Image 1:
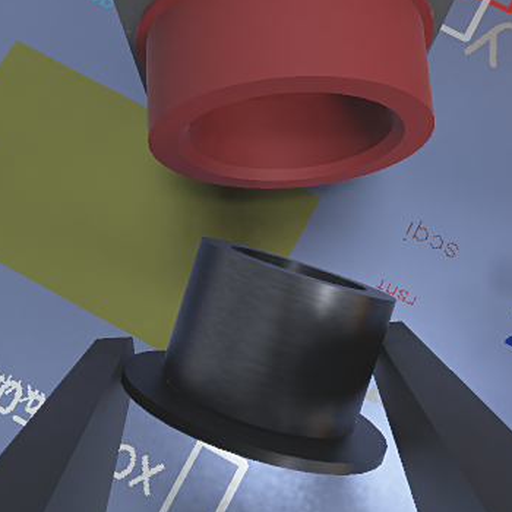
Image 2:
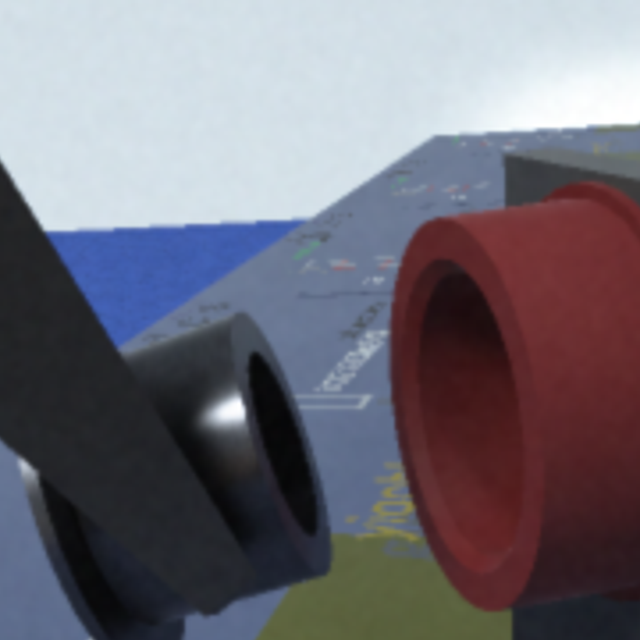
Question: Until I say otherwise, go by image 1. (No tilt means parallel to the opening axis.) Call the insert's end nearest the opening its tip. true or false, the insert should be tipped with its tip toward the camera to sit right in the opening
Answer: false
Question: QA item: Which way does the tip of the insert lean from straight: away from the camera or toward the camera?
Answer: The tip leans 16° toward the camera.
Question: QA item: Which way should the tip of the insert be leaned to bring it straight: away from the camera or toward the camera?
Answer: The tip should be leaned 16° away from the camera.
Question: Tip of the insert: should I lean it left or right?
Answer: Left.
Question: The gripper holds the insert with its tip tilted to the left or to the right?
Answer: The tip is tilted to the right.
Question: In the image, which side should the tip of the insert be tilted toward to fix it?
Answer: Left
